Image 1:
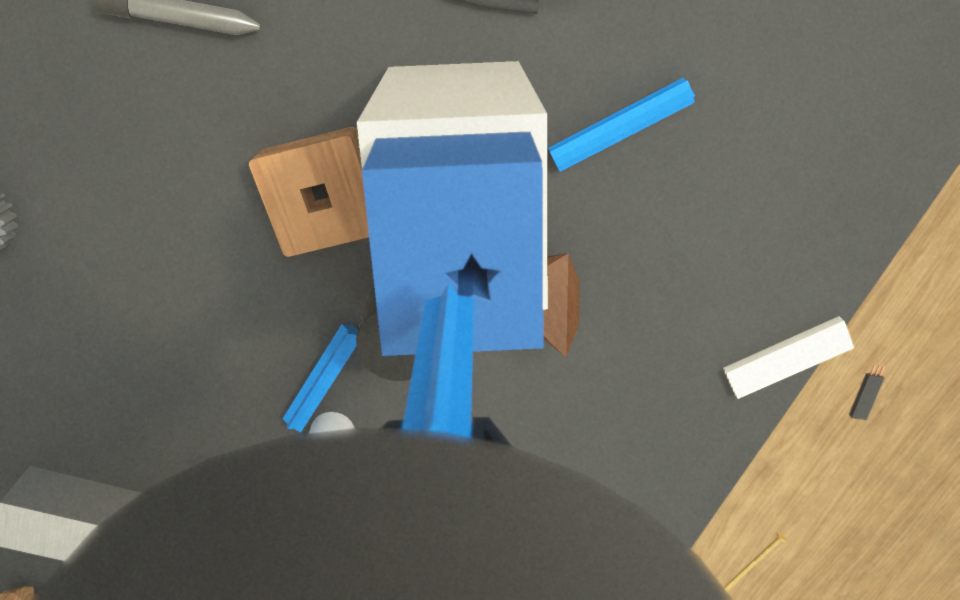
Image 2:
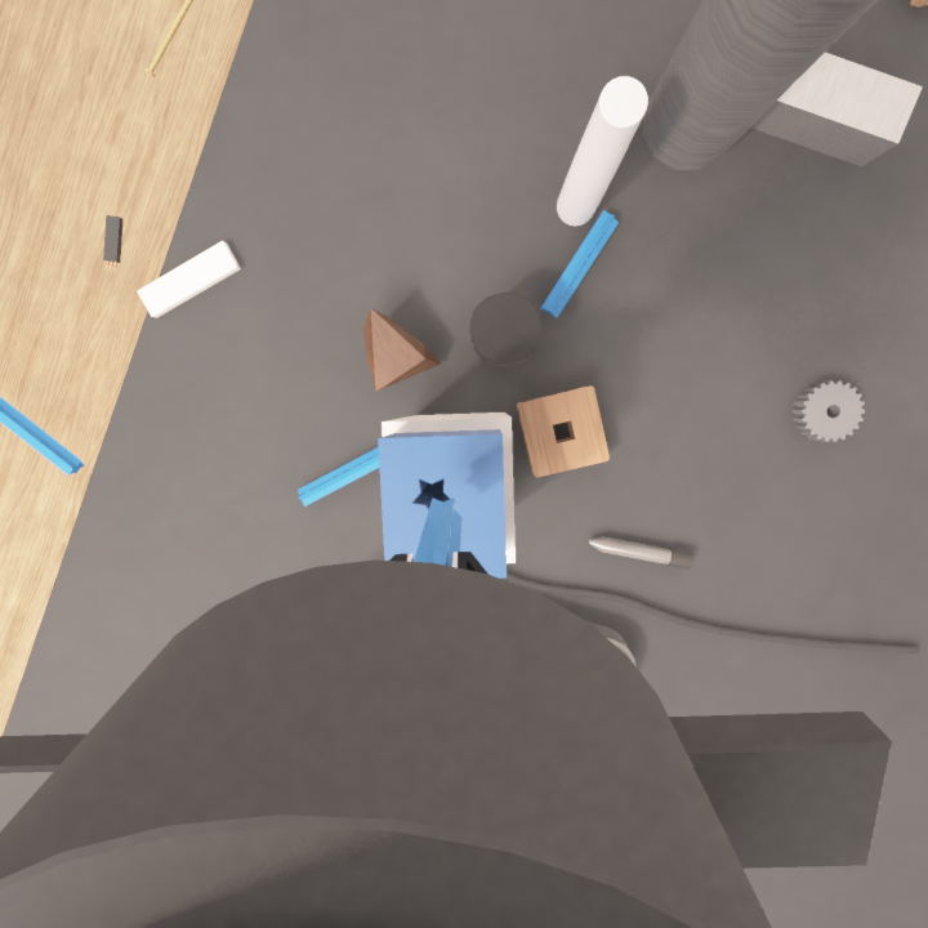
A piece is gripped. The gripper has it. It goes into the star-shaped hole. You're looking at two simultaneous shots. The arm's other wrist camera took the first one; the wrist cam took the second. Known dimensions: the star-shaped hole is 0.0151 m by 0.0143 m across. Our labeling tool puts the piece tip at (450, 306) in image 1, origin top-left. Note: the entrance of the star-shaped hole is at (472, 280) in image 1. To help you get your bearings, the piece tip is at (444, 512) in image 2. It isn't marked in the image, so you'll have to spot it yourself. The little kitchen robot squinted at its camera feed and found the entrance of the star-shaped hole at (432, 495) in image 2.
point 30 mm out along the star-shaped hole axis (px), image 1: (475, 331)
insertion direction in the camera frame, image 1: [-0.03, -0.43, 0.90]
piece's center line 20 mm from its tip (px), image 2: (441, 528)
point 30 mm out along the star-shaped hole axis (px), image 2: (423, 511)
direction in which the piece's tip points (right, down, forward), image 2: [0.01, -0.16, 0.99]
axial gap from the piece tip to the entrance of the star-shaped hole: 20.5 mm
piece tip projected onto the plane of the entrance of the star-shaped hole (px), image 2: (448, 501)
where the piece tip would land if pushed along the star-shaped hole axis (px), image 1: (450, 273)
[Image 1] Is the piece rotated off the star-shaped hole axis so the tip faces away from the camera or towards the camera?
away
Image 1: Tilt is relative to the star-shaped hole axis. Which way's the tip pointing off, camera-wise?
Away from the camera.
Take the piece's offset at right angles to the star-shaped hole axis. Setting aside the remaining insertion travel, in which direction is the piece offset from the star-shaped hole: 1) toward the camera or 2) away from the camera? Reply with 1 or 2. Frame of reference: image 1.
1
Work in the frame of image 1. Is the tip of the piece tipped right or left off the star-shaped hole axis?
right
